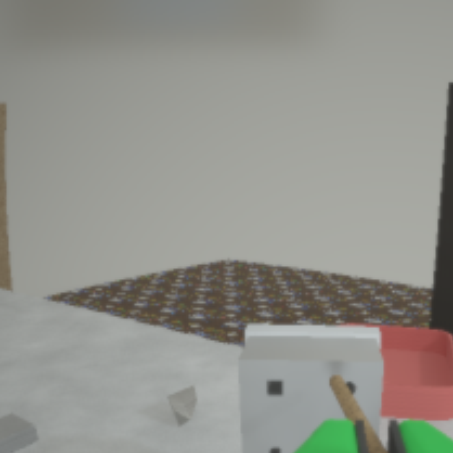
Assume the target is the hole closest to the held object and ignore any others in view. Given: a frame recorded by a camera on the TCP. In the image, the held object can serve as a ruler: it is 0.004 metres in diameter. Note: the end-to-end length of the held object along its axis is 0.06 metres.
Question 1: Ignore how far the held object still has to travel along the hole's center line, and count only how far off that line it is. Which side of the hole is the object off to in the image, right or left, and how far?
Left, 3.3 mm
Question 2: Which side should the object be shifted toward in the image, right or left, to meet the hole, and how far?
Right, 3.3 mm
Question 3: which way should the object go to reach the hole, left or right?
right
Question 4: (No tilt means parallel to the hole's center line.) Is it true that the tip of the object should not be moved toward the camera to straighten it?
No
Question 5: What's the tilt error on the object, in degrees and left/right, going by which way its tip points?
7° left
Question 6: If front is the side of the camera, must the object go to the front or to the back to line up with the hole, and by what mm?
To the back, 5.3 mm.
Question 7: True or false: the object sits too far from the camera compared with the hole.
False
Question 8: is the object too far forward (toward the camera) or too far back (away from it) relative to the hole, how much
too far forward, 5.3 mm
